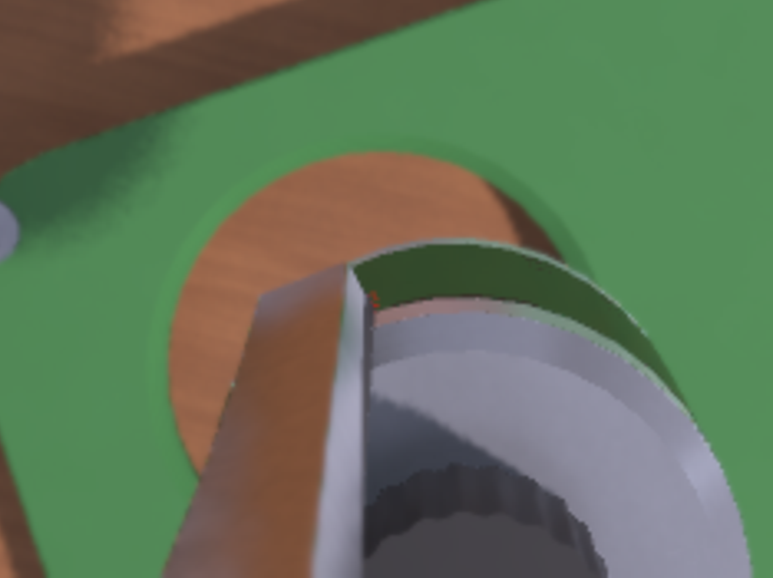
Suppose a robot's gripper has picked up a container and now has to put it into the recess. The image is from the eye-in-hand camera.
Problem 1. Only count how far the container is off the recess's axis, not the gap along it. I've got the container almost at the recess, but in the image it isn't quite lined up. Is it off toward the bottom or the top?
top
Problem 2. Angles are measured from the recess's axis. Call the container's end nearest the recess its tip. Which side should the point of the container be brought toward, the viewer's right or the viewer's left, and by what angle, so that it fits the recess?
The viewer's left, 2°
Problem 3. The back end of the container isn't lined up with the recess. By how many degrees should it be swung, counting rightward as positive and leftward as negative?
+2°
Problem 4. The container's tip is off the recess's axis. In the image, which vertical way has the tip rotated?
Up
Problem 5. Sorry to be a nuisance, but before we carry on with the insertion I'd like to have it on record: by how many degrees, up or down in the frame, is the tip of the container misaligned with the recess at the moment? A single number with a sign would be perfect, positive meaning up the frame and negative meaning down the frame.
+2°
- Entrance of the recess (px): (380,368)
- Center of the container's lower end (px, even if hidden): (452,472)
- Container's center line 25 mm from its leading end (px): (461,560)
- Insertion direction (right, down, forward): [-0.05, 0.06, 1.00]
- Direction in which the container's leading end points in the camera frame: [-0.02, 0.02, 1.00]
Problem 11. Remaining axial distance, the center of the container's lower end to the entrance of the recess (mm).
Unclear when looking along the axis: probably 63 to 93 mm. A look from the side would help.
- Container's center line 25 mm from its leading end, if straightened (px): (472,546)
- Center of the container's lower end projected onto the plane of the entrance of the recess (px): (415,333)
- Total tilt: 3 degrees
